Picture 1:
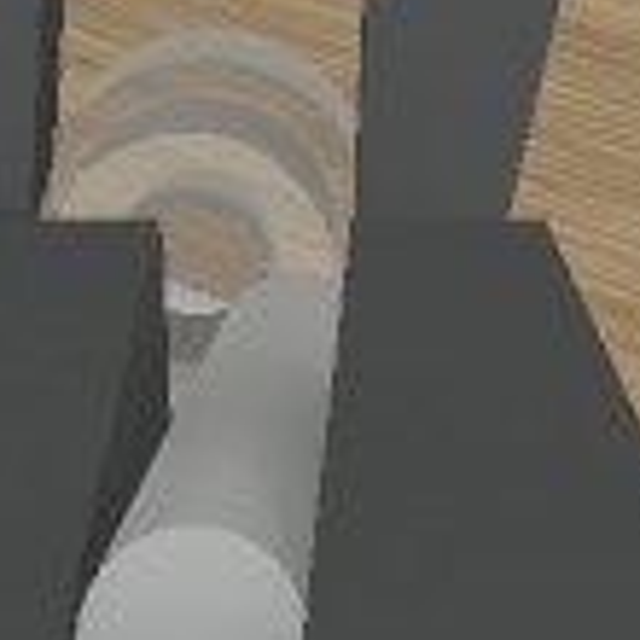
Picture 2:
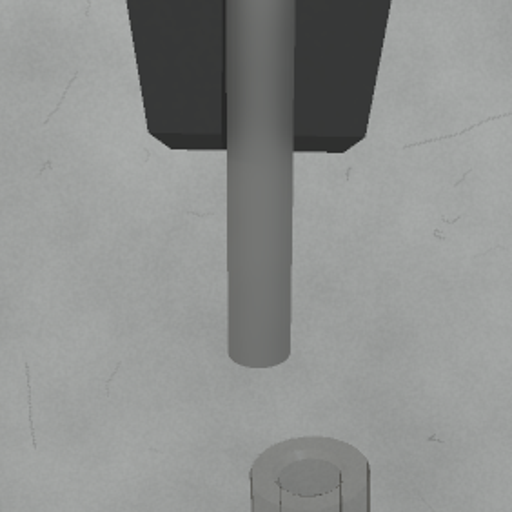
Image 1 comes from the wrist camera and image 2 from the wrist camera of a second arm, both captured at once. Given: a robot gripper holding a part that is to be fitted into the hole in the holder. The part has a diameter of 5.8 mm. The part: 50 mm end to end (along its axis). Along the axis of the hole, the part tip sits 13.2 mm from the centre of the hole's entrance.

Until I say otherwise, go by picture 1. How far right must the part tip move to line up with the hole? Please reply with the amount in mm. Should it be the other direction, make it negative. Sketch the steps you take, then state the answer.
Leading end at (298, 354), hole at (186, 285)
Gap along the axis ≈ 13.2 mm
Pushed straight in, it lands at (302, 305)
Its miss has a component of 115.8 px right
Scale that way ≈ 26.0 px/mm
Offset = 115.8 / 26.0 = 4.5 mm
So: -4.5
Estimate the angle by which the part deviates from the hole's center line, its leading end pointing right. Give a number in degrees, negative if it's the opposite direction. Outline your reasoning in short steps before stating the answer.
Leading end at (298, 354)
30 mm back along its center line: (244, 501)
If it were straight, that would be at (287, 499)
The difference has a component of 42.3 px left
At about 34.13 px/mm, that's 42.3 / 34.13 = 1.2 mm
Its back end leans asin(1.2 / 30) = 2° that way, so its leading end points right
So: 2
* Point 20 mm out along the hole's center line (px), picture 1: (166, 360)
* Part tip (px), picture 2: (259, 351)
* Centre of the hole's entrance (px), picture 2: (310, 471)
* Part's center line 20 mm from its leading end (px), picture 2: (260, 155)
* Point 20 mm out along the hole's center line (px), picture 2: (305, 291)
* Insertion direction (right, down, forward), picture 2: [0.00, 0.91, 0.42]
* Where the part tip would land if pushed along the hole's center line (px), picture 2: (264, 468)
